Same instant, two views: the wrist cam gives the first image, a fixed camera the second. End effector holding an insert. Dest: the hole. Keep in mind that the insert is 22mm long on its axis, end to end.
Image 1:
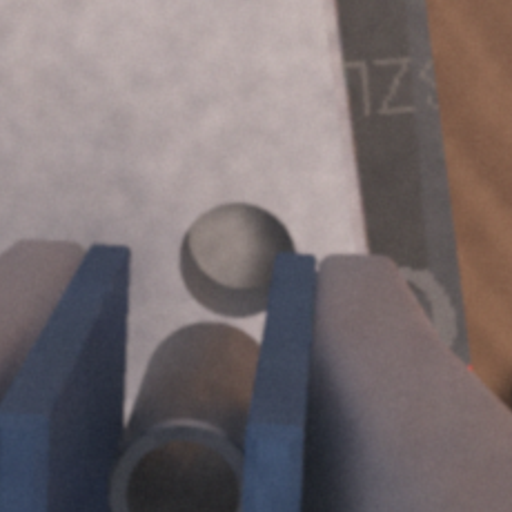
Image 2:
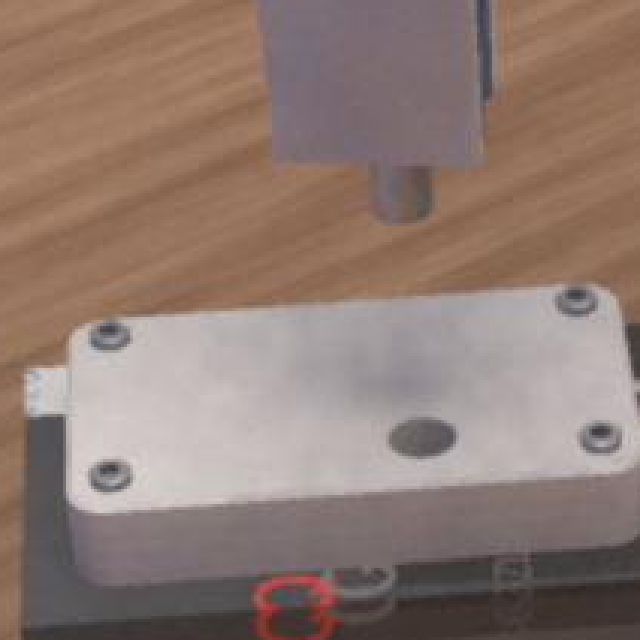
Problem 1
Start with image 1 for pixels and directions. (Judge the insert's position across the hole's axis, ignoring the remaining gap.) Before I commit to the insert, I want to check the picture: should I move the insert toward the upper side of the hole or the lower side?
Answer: Move it toward the upper side in the picture.
